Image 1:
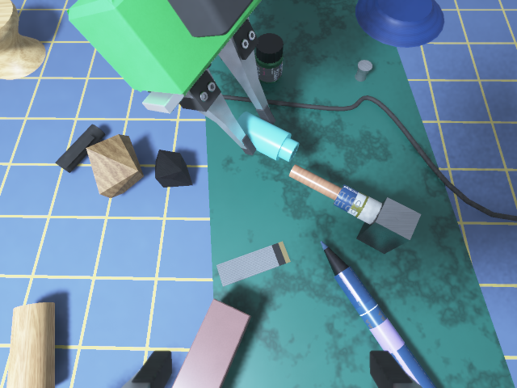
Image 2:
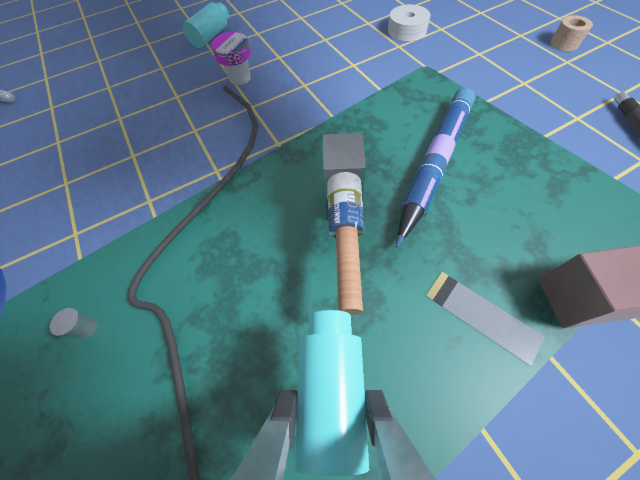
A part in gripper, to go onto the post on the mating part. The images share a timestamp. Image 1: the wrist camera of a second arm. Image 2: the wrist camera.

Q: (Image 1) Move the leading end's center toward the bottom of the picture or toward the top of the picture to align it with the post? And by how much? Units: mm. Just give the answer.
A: down, 12.8 mm

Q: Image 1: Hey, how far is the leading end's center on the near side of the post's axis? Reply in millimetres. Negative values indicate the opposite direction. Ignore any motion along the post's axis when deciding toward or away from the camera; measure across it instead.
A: 6.1

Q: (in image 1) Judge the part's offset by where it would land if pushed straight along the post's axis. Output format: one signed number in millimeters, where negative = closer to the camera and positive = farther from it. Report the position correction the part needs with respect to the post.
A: 6.1
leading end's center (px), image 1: (294, 152)
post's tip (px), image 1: (292, 170)
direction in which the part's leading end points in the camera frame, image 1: [0.86, 0.47, -0.20]
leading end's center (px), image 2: (329, 315)
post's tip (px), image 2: (350, 312)
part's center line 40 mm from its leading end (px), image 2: (331, 436)
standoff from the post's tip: 4.2 mm
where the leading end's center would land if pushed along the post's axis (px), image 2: (329, 305)
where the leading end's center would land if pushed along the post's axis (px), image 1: (299, 155)
